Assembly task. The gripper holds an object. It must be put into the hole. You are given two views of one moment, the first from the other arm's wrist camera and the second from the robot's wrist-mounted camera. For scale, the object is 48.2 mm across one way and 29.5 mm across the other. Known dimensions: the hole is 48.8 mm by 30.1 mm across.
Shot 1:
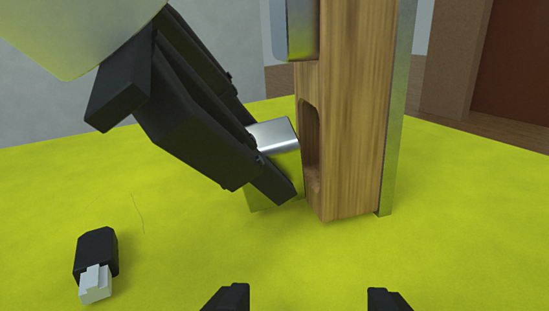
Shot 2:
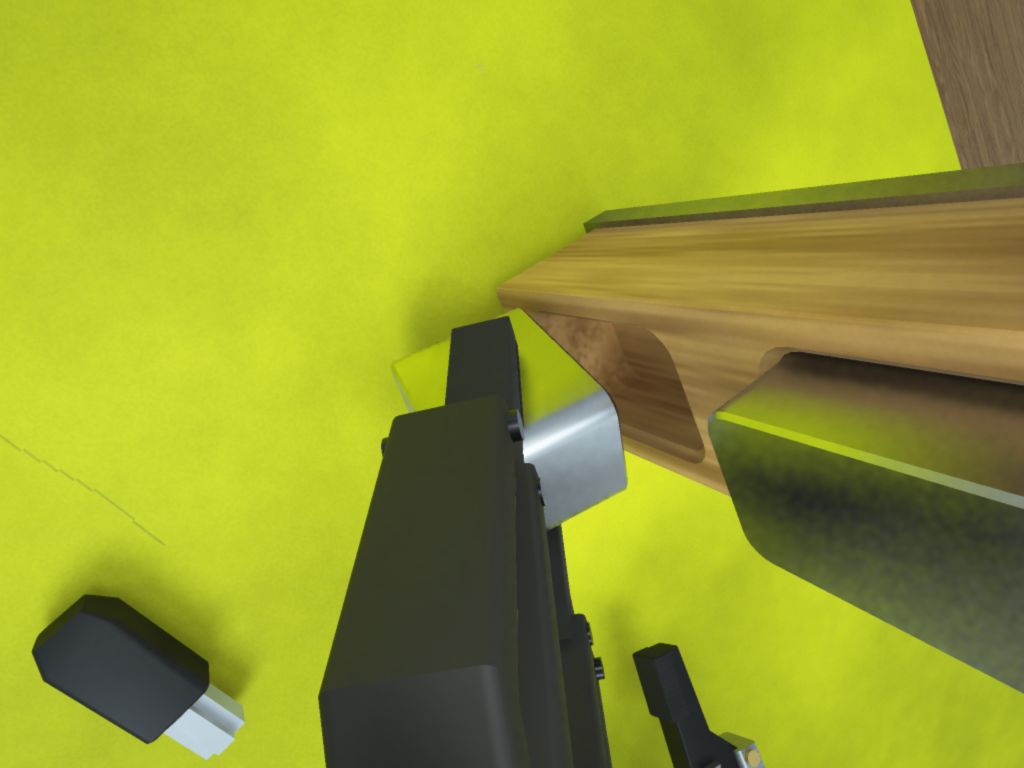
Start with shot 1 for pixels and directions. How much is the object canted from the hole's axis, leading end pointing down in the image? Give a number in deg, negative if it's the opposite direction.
-5.2
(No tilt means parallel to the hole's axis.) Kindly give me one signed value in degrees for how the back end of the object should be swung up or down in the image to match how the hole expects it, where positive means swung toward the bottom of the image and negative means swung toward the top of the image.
-5.2°
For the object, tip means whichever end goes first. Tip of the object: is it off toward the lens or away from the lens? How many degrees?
Toward the lens, 8.5°
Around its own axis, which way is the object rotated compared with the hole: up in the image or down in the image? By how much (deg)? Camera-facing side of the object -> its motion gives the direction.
Down, 18.0°
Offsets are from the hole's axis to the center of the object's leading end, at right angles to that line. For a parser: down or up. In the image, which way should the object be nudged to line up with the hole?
up
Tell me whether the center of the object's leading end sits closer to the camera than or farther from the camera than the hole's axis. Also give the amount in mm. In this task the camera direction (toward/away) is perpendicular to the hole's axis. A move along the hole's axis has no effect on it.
Farther, 2.8 mm
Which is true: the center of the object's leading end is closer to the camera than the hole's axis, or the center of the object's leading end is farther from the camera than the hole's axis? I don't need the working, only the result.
Farther
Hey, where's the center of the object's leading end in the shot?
(297, 158)
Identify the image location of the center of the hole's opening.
(308, 145)
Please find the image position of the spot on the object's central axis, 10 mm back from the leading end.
(280, 162)
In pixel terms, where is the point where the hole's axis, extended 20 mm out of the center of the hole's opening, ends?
(275, 150)
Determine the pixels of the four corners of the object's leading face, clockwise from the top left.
(286, 113), (300, 143), (306, 199), (294, 168)
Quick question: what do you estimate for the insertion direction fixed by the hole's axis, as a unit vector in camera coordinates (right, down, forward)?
[0.96, -0.17, 0.22]
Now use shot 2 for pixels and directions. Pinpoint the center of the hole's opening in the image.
(609, 381)
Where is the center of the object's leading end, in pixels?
(570, 392)
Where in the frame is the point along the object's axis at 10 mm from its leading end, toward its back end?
(533, 410)
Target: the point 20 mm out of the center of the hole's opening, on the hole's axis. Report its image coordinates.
(542, 428)
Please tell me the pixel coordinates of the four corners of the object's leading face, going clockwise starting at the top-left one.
(517, 303), (616, 399), (630, 493), (537, 387)
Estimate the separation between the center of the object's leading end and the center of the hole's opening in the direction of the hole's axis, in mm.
7.3 mm
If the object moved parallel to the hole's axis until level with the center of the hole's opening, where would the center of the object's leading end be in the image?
(593, 376)
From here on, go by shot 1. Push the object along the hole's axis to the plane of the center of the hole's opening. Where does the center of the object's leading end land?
(308, 156)
